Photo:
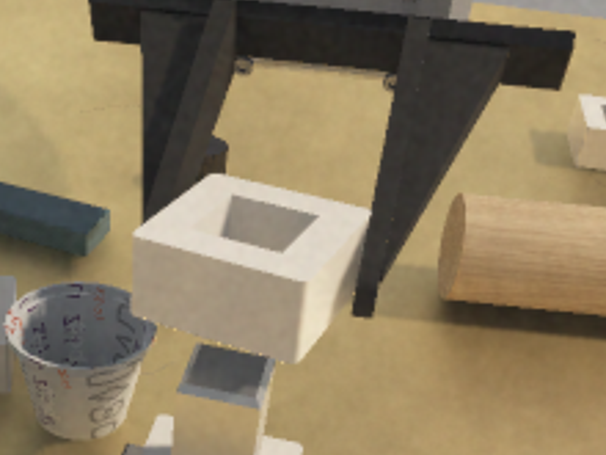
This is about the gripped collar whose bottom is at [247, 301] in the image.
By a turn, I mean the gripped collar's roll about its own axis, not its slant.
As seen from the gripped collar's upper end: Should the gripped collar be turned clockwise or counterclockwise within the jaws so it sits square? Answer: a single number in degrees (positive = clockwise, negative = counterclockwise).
-14
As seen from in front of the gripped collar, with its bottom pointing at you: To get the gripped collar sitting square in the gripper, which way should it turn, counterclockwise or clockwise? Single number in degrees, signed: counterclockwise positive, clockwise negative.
-14
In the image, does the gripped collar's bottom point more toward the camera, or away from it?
away
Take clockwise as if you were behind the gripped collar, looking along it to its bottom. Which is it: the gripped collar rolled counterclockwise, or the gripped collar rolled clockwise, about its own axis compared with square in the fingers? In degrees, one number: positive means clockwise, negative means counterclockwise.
+14
